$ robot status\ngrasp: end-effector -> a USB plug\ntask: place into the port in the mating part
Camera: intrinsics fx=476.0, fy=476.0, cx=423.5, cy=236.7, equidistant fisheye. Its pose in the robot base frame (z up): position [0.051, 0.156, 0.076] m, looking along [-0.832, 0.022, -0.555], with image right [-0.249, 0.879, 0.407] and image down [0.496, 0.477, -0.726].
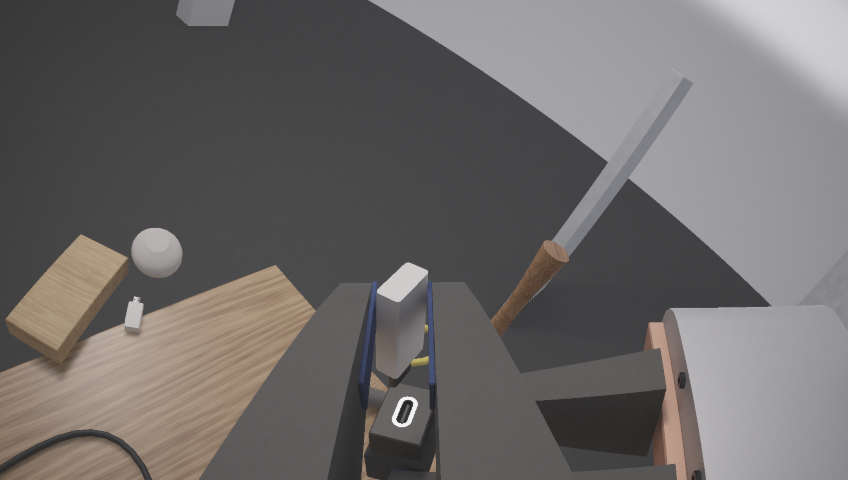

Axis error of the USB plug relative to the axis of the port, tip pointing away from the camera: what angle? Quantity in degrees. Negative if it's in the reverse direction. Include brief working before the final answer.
If it were straight, the USB plug would be seen about 42° from end-on
It's seen about 38° from end-on
Its back end leans 42 - 38 = 4° towards the camera, so its tip points away from the camera
Answer: 4

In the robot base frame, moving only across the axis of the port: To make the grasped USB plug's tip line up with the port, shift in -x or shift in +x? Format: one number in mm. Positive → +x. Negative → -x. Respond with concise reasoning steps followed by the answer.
Move right ≈ 1.3 mm, along [-0.30, 0.87, 0.39]
Move away from the camera ≈ 3.8 mm, along [-0.95, -0.27, -0.12]
x: 1.3 × -0.3 + 3.8 × -0.95 = -4.0 mm
Answer: -4.0

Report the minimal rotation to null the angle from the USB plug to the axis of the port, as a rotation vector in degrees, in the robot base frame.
[4, -3, -2]

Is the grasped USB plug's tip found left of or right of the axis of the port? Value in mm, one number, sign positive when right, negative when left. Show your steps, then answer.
Tip at (399, 376), port at (405, 411)
Gap along the axis ≈ 19.2 mm
Pushed straight in, it lands at (400, 422)
Its miss has a component of 4.5 px left
Scale that way ≈ 3.59 px/mm
Offset = 4.5 / 3.59 = 1.3 mm
Answer: -1.3

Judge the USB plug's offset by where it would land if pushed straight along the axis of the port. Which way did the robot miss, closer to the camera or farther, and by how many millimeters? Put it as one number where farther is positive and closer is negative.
-3.8 mm

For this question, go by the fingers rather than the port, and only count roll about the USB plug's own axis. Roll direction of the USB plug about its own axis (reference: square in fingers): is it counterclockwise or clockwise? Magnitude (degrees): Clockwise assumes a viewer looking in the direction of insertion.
clockwise, 31°

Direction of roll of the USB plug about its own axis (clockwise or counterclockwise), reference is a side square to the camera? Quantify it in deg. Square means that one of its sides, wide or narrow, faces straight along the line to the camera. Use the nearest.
clockwise, 31°

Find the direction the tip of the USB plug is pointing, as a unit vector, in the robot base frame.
[-0.06, 0.35, -0.94]

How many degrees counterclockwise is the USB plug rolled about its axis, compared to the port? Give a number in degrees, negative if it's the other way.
-16

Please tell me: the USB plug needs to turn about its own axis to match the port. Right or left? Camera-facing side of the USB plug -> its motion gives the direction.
right
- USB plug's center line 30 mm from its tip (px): (402, 287)
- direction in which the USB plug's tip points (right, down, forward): [-0.06, 0.81, 0.58]
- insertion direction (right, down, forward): [-0.02, 0.86, 0.52]
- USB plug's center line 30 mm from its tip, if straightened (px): (397, 279)
